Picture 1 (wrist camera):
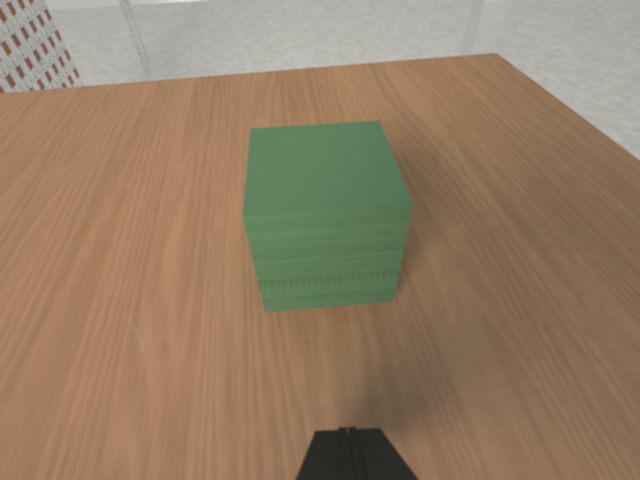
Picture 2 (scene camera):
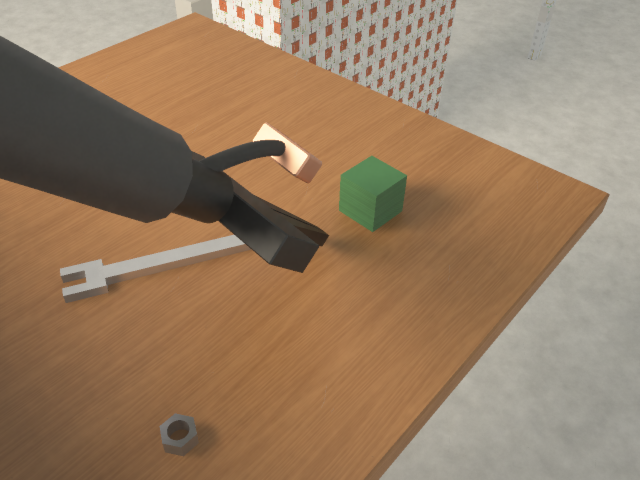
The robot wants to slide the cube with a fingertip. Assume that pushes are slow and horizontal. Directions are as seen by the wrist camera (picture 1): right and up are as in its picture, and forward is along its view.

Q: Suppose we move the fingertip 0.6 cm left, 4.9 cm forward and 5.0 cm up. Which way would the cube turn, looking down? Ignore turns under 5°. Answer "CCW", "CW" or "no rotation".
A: no rotation

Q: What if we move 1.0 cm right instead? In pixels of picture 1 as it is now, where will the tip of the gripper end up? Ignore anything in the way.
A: (387, 451)

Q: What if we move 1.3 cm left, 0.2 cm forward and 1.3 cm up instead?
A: (300, 398)
